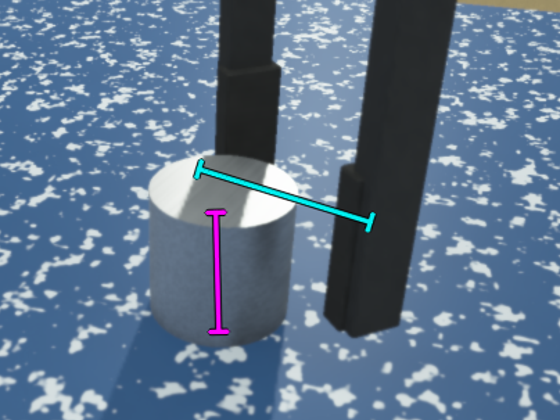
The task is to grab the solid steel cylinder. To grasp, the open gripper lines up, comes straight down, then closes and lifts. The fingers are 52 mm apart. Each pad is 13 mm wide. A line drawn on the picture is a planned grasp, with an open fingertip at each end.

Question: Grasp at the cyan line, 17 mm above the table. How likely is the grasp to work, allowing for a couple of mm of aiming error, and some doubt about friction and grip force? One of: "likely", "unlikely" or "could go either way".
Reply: unlikely
